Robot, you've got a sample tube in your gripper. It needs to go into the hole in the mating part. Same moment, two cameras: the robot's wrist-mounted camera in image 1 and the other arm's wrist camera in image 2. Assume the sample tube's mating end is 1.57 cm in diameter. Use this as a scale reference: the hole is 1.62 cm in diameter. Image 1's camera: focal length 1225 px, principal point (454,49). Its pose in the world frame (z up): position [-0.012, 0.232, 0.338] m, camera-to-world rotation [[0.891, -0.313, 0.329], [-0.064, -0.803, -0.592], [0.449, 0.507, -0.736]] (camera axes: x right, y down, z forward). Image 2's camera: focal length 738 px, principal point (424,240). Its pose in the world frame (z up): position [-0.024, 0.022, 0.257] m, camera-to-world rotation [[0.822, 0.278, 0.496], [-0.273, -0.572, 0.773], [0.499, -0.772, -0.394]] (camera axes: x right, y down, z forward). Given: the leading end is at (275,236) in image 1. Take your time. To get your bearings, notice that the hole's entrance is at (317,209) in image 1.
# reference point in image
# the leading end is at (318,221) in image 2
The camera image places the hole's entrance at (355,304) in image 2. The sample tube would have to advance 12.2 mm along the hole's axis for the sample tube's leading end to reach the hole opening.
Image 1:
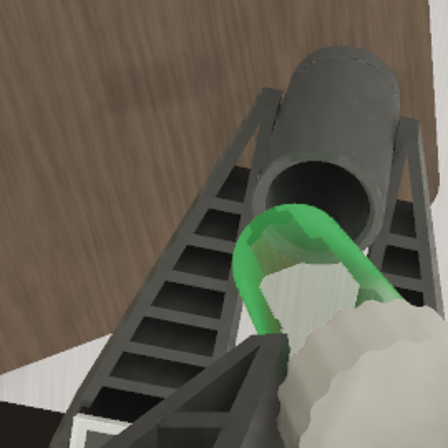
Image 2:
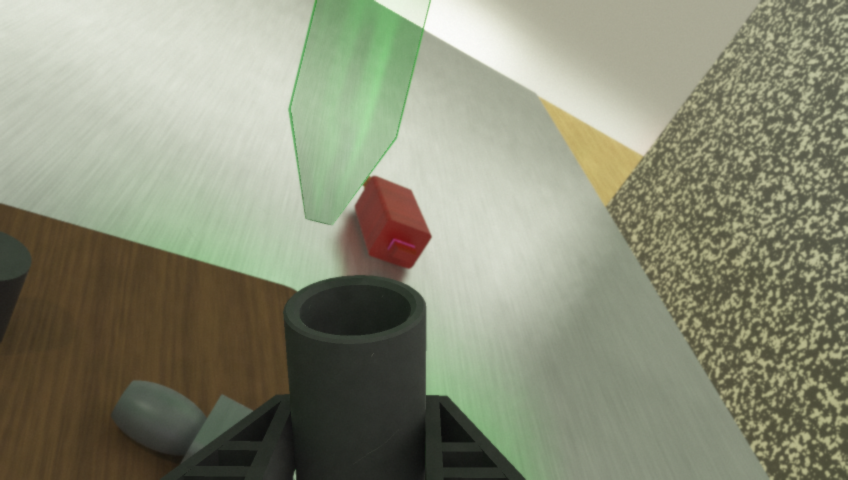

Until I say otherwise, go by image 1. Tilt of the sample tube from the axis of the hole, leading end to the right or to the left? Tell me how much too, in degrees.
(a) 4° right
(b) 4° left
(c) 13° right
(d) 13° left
d
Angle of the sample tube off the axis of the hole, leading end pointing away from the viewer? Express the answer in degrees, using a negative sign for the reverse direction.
22
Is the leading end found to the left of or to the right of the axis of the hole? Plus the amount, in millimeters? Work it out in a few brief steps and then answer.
Leading end at (275,236), hole at (317,209)
Gap along the axis ≈ 12.2 mm
Pushed straight in, it lands at (287,193)
Its miss has a component of 32.5 px to the left
Scale that way ≈ 6.54 px/mm
Offset = 32.5 / 6.54 = 5.0 mm
=> 5.0 mm left
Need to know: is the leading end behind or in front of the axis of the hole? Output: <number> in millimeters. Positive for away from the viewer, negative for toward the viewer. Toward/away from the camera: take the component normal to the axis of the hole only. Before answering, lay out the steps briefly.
Image 1: leading end at (275,236), hole at (317,209)
Image 2: leading end at (318,221), hole at (355,304)
Let g be the gap along the axis, d the offset away from image 1's camera, and s the offset to the right in image 1
s ≈ -5.0 mm
In image 1 it looks 5.0 mm out along the axis: 0.53 g + 0.85 d + 0.02 s = 5.0
In image 2 it looks 11.8 mm out along the axis: 0.88 g - 0.46 d - 0.07 s = 11.8
Solving: g = 12.2 mm, d = -1.6 mm
=> -1.6
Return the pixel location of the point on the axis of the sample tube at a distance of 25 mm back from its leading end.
(306,284)
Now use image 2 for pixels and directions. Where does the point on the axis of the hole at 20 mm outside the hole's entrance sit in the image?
(350,172)
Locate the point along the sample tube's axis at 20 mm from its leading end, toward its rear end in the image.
(353,83)
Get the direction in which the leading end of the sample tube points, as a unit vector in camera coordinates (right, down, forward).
[-0.24, 0.97, 0.02]
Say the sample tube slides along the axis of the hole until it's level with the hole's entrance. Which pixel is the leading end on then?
(323,298)
